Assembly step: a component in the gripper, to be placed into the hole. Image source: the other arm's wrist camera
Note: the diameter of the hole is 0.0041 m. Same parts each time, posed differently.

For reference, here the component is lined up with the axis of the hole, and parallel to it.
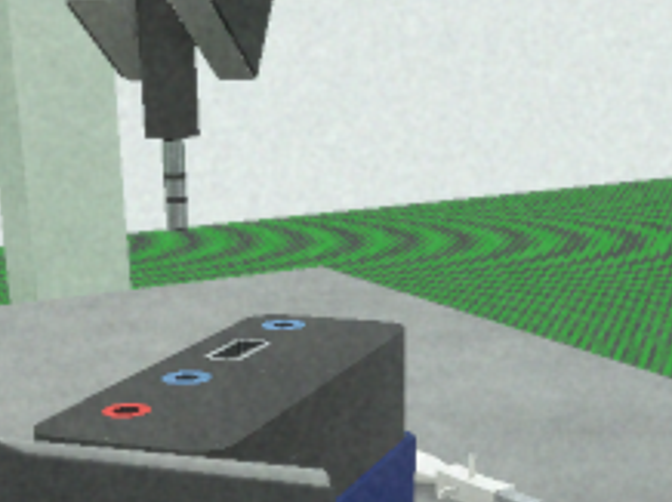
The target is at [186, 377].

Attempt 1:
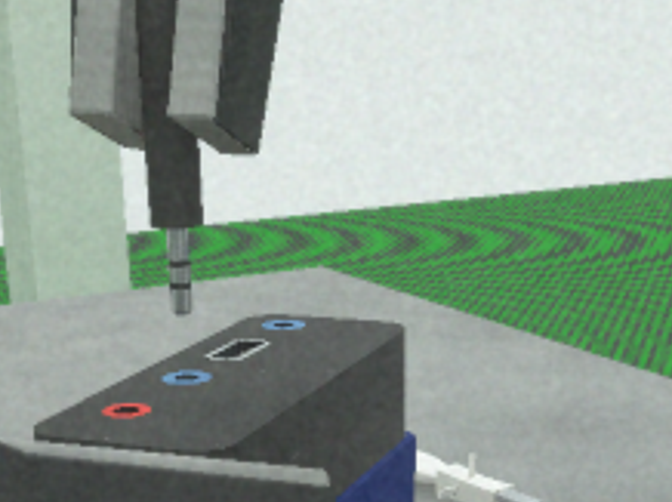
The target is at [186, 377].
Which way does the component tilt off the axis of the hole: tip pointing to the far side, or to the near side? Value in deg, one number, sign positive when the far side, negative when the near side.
0

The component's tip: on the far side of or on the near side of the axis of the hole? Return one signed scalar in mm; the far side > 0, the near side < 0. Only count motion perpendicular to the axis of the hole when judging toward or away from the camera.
0
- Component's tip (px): [182, 313]

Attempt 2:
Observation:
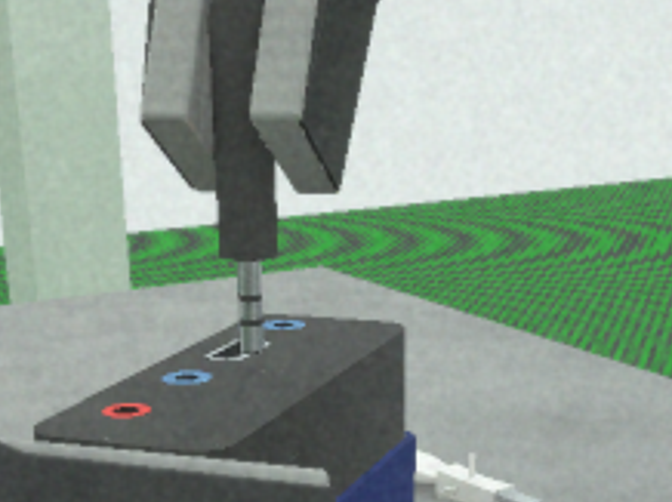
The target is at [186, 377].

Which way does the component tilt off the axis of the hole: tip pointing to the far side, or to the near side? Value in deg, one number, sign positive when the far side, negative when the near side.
0

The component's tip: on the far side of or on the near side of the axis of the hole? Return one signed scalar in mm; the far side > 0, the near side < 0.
-23
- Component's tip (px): [252, 352]

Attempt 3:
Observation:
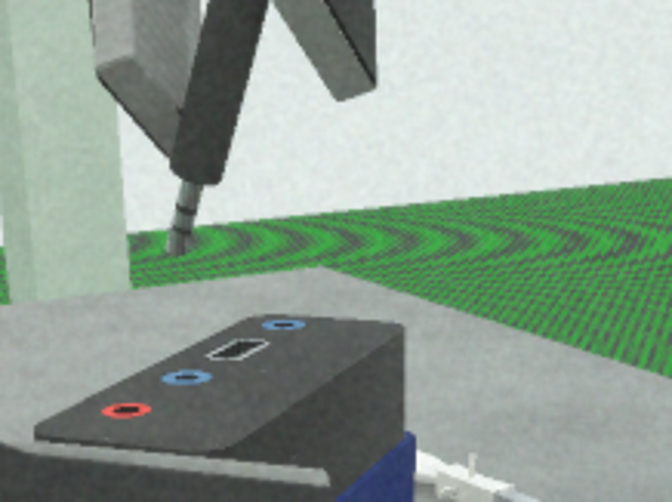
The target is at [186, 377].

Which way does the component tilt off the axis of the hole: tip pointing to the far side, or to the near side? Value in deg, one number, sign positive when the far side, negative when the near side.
18

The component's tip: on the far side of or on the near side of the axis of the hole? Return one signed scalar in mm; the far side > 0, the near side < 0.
3
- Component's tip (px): [175, 253]

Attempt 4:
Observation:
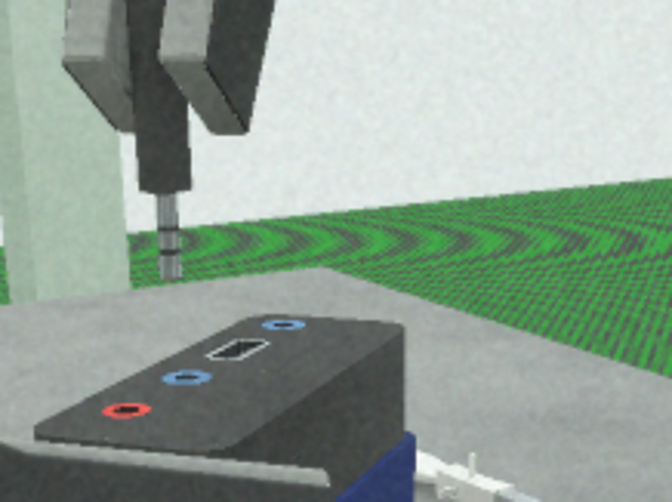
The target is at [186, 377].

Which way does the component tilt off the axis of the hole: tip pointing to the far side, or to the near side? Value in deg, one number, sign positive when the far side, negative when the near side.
0

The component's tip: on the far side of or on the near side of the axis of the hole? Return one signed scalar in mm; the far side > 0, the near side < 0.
2
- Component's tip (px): [171, 280]

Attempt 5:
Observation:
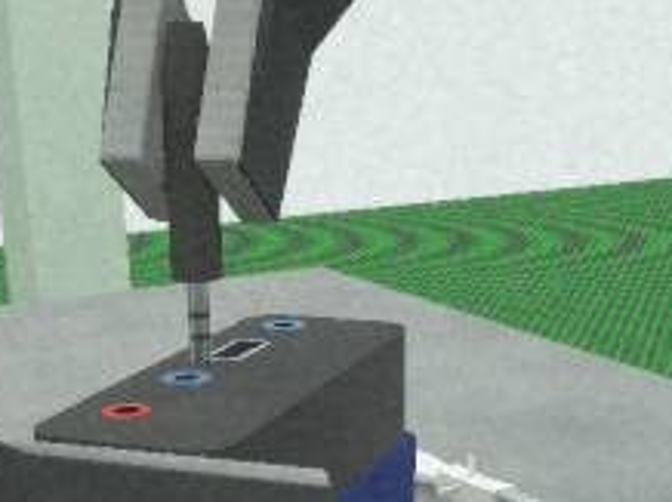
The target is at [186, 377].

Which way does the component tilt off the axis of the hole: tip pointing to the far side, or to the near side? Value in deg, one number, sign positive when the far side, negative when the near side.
-1

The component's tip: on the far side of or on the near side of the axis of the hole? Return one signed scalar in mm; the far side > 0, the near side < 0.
3
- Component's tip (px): [201, 363]

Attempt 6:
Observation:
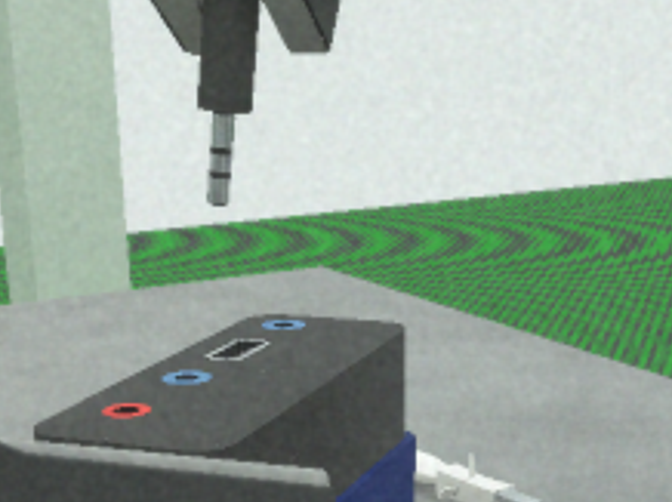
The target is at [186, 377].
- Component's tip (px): [217, 205]

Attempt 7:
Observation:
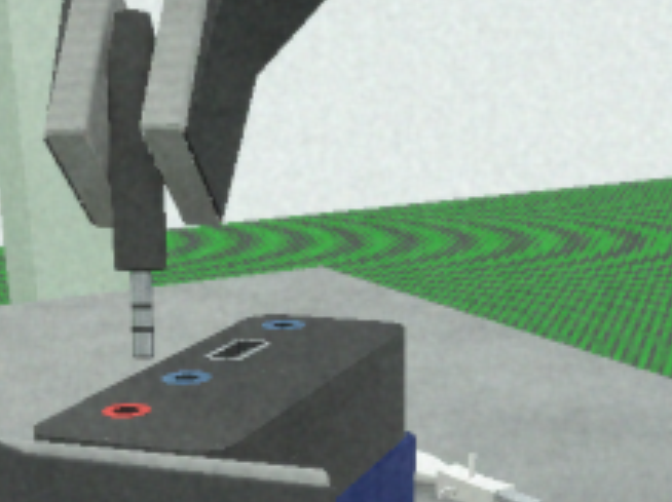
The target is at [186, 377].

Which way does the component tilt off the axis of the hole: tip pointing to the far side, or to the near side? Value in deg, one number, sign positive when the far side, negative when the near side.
-13

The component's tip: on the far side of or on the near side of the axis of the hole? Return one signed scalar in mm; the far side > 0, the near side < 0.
-3
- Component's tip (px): [143, 359]
